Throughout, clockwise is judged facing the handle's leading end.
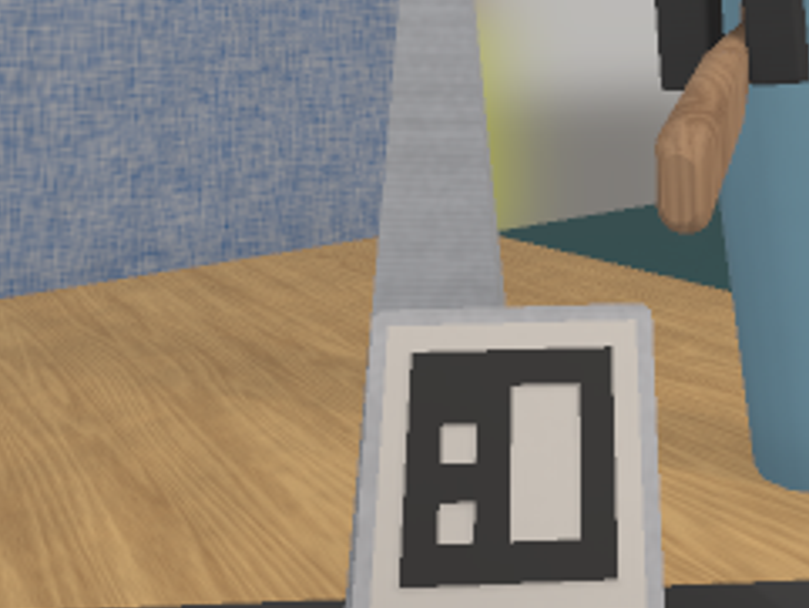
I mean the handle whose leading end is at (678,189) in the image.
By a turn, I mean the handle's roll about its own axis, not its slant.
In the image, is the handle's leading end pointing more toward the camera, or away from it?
Toward
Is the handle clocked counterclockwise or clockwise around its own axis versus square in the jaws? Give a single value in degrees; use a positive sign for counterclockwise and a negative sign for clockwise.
-6
